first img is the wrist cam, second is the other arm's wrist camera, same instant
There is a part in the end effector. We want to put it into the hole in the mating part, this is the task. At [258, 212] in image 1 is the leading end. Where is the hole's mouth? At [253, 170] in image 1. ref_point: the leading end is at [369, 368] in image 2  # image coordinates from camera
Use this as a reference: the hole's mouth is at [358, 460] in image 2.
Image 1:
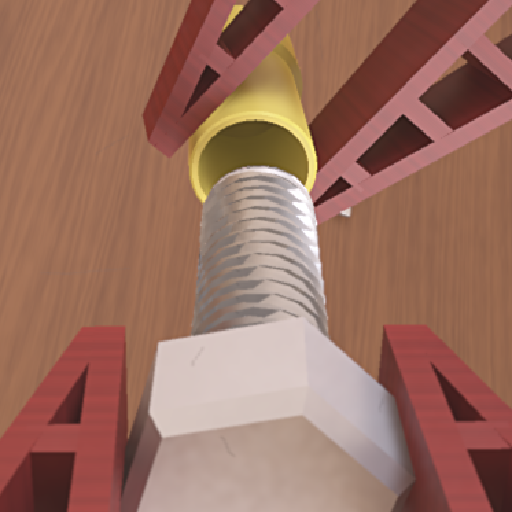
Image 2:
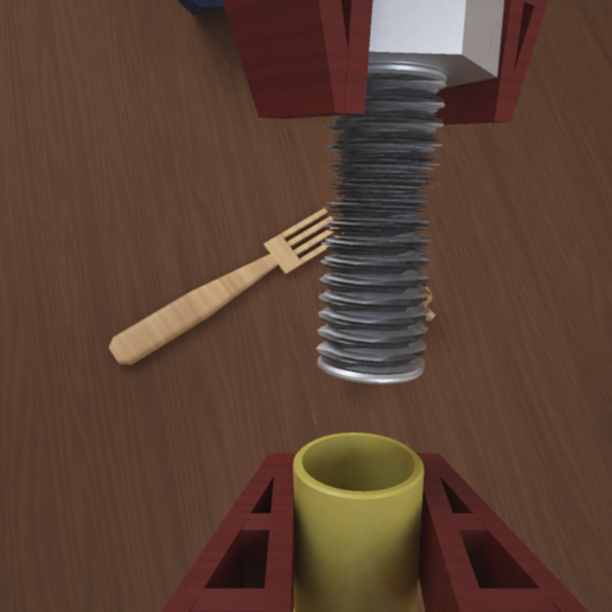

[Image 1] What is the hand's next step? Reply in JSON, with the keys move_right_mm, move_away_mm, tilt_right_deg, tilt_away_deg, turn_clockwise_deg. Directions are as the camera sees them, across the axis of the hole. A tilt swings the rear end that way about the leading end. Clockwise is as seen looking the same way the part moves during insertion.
{"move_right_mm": 0.1, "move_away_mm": 1.6, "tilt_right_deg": 4, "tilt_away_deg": 0, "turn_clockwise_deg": 0}
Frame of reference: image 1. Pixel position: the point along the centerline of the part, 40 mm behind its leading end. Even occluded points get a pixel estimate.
[260, 421]
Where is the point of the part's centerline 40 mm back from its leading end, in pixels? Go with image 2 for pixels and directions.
[387, 79]
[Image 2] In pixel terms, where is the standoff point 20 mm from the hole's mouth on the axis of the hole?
[360, 336]
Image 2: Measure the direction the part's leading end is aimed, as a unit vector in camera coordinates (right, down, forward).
[-0.04, 0.98, 0.19]
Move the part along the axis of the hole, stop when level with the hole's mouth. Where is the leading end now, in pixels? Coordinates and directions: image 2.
[367, 463]
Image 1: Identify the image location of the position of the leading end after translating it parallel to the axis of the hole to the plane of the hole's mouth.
[250, 161]
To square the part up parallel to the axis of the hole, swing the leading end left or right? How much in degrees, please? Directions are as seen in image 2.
right, 2°
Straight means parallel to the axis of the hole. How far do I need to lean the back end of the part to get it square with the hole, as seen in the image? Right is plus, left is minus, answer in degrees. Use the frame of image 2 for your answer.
-2°
